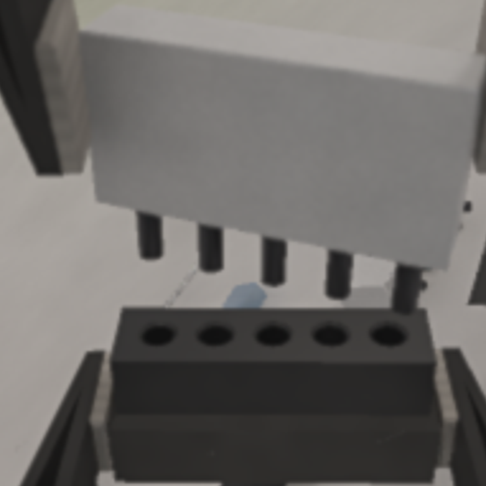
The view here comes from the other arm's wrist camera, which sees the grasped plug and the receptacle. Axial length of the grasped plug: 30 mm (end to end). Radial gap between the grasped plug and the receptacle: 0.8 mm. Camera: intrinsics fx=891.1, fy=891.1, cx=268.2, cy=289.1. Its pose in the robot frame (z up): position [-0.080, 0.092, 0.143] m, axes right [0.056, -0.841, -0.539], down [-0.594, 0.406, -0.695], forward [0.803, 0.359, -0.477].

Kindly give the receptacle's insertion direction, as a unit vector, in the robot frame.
[0.00, 0.53, -0.85]
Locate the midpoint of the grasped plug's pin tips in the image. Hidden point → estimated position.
[273, 279]
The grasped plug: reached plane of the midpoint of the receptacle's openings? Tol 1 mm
No
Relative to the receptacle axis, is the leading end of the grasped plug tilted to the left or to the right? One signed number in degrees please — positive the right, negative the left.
-2
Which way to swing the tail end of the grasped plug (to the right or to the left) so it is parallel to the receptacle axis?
Left
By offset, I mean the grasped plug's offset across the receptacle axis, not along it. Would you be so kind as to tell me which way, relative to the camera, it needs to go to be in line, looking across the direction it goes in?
Away from the camera
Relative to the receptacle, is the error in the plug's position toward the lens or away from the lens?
Toward the lens
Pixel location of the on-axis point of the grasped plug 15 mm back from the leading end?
[276, 169]
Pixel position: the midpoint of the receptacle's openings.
[273, 333]
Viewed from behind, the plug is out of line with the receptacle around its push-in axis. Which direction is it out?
Clockwise
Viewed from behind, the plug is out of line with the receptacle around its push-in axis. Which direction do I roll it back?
Counterclockwise
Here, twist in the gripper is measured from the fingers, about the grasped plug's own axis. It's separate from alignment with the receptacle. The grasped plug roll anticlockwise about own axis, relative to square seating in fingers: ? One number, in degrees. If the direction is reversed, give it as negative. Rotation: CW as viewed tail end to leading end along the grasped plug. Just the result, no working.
-17
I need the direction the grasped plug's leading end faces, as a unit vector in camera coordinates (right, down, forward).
[-0.02, 0.80, 0.59]
